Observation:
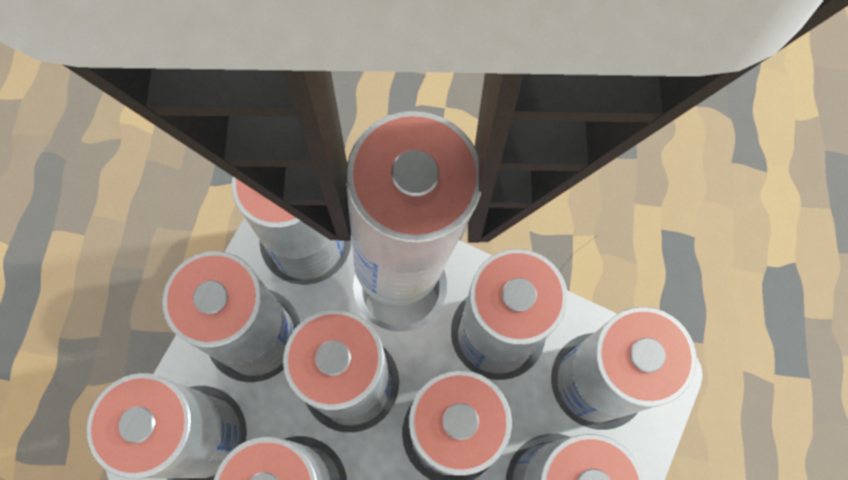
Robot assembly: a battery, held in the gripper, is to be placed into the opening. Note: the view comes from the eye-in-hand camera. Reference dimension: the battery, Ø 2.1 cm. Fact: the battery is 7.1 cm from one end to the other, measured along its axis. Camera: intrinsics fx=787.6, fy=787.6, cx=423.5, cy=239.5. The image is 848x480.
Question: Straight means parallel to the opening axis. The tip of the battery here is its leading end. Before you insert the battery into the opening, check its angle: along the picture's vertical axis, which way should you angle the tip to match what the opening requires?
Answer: Down
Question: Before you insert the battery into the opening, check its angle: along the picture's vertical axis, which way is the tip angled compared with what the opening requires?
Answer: Up
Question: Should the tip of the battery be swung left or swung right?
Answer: It should be swung right.
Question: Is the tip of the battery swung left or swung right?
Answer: It's swung left.
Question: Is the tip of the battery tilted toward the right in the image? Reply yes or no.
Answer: no
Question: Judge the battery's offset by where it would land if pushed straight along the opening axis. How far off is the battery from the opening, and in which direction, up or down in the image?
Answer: 1.0 mm down
